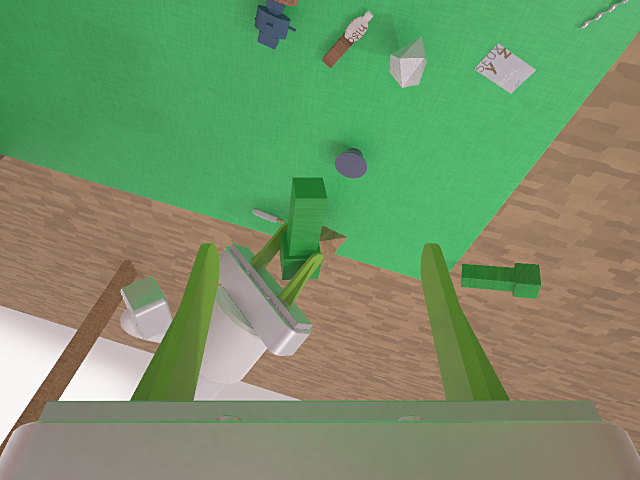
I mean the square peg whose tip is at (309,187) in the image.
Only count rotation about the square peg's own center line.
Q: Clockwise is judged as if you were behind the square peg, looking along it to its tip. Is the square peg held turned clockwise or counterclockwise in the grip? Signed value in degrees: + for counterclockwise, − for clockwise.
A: 29
